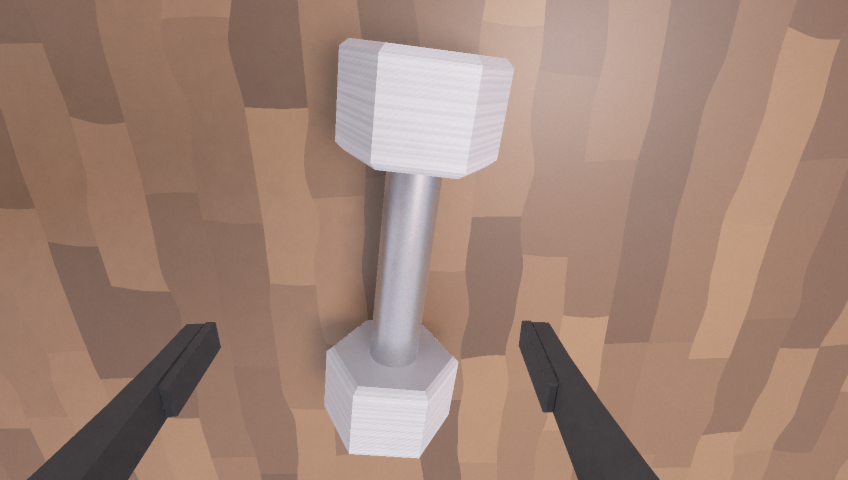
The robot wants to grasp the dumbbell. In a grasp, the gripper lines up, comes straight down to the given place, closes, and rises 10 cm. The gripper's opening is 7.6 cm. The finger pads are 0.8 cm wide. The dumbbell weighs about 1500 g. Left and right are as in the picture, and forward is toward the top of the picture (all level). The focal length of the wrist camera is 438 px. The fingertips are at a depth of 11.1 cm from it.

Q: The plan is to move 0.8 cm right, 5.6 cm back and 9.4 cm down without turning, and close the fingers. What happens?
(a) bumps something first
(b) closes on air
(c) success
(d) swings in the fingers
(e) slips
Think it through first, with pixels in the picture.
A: Open fingertips: [332, 314] and [483, 313]
Their height above the table: 2.3 cm
Way in: clear.
The fingers overlap it by 1.8 cm from their tips.
Width at the pads: 2.4 cm
Once gripped, the pads press on it head-on.
Weight: about 1500 g
Center of mass: [403, 264], 3.1 cm horizontally from the middle of where it's gripped
That's more twist than the pads can resist.
Answer: d
